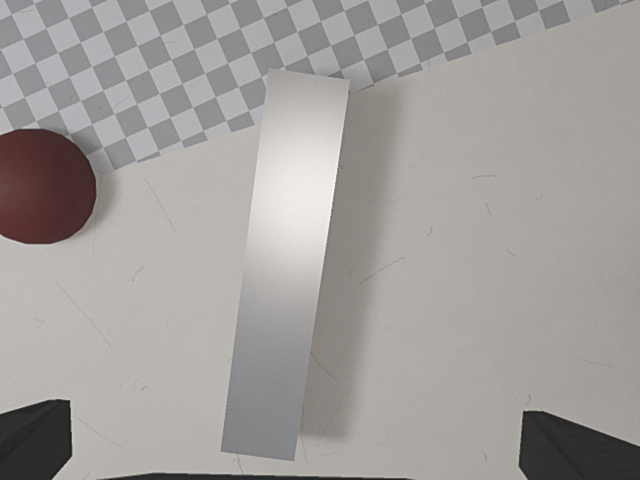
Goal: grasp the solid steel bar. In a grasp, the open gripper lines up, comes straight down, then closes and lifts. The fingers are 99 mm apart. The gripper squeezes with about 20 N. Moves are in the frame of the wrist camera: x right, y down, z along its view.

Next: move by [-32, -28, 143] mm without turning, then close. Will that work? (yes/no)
yes
